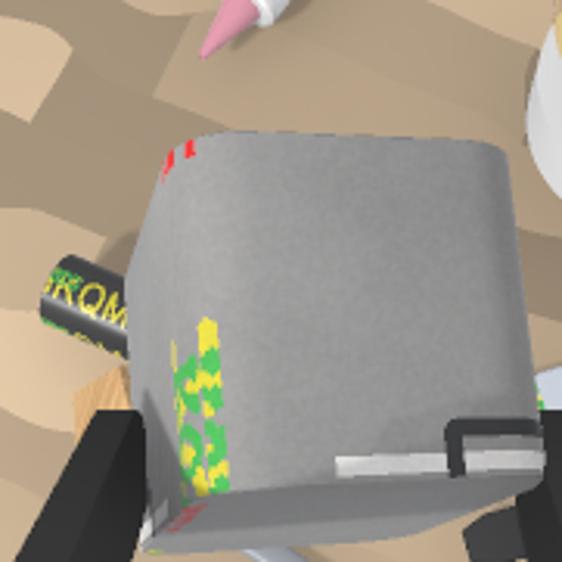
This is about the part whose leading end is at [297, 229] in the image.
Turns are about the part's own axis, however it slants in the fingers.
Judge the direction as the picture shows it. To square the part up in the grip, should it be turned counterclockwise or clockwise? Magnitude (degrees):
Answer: Counterclockwise, 17°

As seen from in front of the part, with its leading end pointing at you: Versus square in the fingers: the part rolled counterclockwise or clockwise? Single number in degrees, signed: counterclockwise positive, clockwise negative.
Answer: 17

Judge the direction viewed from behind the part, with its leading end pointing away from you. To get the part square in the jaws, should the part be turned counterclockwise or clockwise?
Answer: Counterclockwise
